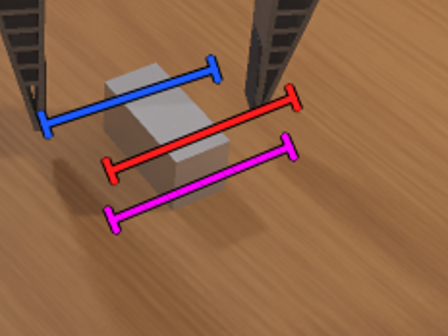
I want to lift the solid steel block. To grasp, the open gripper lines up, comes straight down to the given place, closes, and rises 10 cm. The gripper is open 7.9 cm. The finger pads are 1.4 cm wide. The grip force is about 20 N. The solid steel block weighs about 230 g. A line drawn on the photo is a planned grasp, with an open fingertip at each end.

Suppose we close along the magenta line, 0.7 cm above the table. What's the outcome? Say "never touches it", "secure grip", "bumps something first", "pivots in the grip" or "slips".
secure grip
